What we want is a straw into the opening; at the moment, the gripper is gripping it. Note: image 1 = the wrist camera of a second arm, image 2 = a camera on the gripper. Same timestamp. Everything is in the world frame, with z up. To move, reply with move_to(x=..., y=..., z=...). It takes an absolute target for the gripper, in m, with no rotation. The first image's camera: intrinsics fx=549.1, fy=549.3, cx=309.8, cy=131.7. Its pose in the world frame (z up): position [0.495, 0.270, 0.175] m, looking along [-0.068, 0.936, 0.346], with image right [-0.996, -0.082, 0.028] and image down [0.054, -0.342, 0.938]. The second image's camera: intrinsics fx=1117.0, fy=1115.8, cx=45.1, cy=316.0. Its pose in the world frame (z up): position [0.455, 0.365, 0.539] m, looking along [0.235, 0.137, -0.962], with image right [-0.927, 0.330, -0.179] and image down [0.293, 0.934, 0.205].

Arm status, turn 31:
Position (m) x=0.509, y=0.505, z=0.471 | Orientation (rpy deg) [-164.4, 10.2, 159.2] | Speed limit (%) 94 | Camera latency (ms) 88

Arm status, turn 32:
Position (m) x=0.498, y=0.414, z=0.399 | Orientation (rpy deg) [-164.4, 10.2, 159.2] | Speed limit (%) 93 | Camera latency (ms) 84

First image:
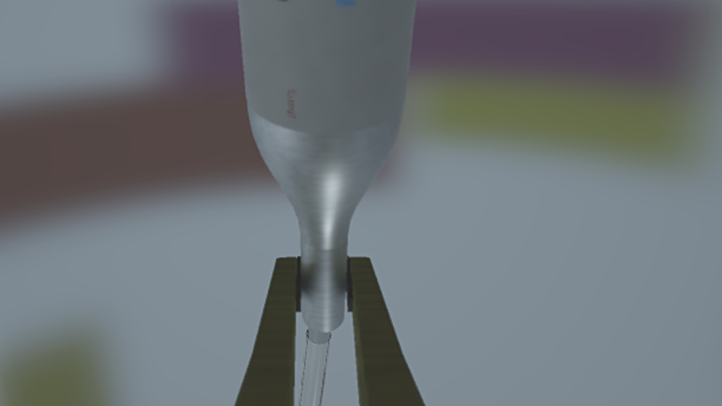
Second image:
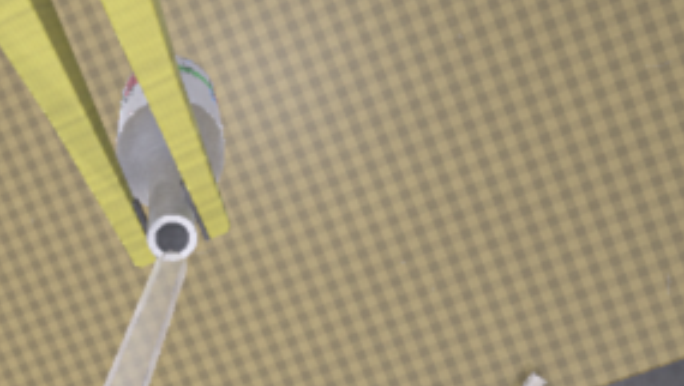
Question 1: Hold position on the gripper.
move_to(x=0.498, y=0.414, z=0.399)
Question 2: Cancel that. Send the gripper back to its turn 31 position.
move_to(x=0.509, y=0.505, z=0.471)
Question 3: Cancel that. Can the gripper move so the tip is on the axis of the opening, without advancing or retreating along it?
move_to(x=0.497, y=0.412, z=0.400)
